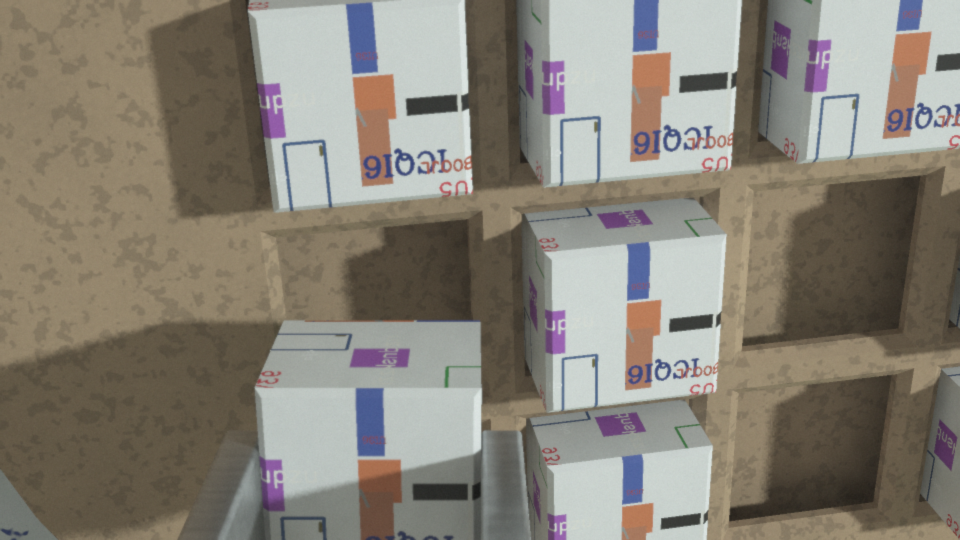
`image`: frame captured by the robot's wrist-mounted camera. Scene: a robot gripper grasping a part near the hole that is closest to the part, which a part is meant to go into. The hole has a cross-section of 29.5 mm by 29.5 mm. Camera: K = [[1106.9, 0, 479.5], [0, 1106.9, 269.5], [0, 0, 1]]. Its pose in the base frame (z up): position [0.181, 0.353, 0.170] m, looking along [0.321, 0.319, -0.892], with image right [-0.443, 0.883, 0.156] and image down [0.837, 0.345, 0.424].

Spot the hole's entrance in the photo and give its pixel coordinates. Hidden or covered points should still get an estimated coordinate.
(381, 318)

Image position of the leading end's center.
(385, 406)

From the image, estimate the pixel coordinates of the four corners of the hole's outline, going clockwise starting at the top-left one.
(275, 242), (470, 223), (477, 387), (296, 408)

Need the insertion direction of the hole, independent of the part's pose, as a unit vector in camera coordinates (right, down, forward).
[-0.16, -0.42, 0.89]

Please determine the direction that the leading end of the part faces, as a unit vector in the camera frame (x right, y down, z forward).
[-0.01, -0.33, 0.94]

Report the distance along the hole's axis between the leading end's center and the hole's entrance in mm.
16.7 mm

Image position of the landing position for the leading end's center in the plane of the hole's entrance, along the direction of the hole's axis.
(376, 350)

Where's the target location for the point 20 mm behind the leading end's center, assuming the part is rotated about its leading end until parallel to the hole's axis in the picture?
(397, 488)

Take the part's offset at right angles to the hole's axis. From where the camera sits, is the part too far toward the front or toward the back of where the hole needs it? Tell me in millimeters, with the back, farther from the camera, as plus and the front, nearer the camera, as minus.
+5.5 mm

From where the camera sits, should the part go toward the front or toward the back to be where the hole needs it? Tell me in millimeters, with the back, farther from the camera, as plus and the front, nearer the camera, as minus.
-5.5 mm

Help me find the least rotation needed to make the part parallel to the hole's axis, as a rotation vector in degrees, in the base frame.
[-10, 2, 0]

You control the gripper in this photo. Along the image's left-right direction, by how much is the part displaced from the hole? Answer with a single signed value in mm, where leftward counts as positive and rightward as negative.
+1.5 mm

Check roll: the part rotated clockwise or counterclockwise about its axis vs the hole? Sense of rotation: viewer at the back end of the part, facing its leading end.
Clockwise

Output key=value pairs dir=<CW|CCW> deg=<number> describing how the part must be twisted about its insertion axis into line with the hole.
dir=CCW deg=3

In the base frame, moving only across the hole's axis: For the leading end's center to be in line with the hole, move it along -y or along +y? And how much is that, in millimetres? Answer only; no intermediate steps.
-y, 1.7 mm

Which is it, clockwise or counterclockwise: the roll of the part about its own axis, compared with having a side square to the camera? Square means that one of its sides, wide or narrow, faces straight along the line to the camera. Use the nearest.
Counterclockwise

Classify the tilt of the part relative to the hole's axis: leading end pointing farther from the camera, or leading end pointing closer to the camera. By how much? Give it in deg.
Farther, 7°

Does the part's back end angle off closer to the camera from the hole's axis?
Yes

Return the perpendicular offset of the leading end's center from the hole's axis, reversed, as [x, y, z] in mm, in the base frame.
[-5.5, -1.7, 0.0]
